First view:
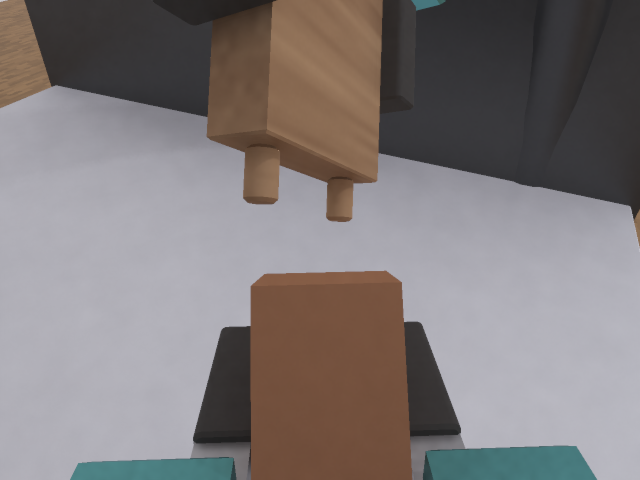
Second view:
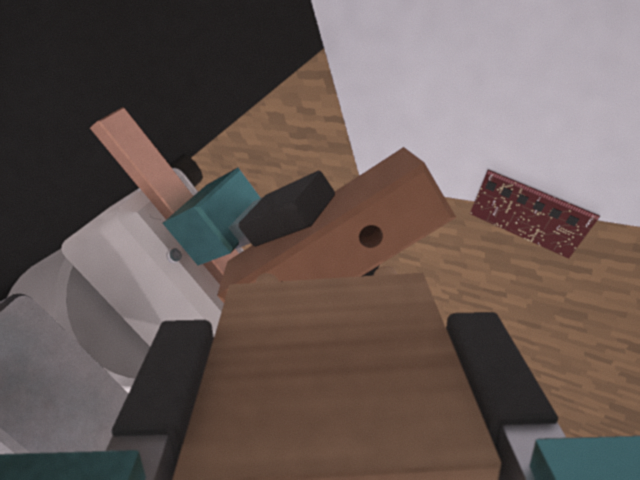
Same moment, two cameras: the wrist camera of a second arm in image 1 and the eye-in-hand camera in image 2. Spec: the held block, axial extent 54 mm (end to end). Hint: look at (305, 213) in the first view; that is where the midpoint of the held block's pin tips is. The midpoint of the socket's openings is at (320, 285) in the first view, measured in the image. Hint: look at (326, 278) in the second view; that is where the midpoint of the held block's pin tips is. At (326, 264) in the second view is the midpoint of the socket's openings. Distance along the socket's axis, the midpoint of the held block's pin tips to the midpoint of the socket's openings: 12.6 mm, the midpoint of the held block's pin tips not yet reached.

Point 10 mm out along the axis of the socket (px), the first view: (318, 227)
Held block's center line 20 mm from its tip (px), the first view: (309, 100)
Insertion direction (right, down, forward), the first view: [0.03, 0.99, -0.16]
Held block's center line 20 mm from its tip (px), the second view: (329, 332)
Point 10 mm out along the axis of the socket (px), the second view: (329, 281)
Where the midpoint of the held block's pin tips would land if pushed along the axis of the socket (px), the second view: (322, 256)
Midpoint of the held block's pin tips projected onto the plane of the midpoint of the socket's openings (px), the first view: (306, 285)
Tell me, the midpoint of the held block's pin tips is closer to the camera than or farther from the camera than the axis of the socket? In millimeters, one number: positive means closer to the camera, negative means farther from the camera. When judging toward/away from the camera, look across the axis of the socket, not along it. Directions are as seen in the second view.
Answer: 2
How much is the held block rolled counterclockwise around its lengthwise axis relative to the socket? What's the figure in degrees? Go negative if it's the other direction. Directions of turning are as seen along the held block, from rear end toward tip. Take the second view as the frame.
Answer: -29
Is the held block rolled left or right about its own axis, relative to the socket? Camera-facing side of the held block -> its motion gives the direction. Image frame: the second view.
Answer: Right
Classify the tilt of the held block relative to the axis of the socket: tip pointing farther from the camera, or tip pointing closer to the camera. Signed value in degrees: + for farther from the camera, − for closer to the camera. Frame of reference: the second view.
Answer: -5
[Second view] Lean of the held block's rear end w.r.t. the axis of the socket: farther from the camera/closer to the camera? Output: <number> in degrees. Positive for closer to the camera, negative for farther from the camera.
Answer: -5
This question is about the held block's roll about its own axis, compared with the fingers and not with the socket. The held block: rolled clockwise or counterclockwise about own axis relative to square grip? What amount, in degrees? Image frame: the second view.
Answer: 2° counterclockwise
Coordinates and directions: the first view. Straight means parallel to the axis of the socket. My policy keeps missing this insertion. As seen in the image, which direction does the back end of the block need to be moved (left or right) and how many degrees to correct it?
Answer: Left, 4 degrees
